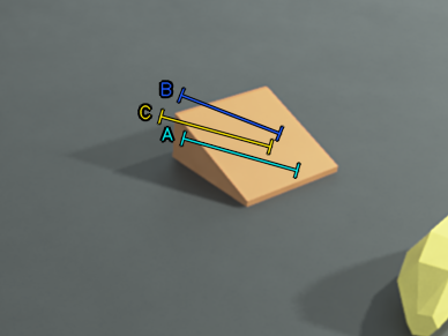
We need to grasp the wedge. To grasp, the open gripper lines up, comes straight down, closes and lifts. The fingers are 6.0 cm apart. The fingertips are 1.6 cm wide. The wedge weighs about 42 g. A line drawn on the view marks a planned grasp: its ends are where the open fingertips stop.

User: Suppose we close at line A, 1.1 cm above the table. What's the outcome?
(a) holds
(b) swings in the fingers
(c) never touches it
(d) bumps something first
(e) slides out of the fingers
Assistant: d
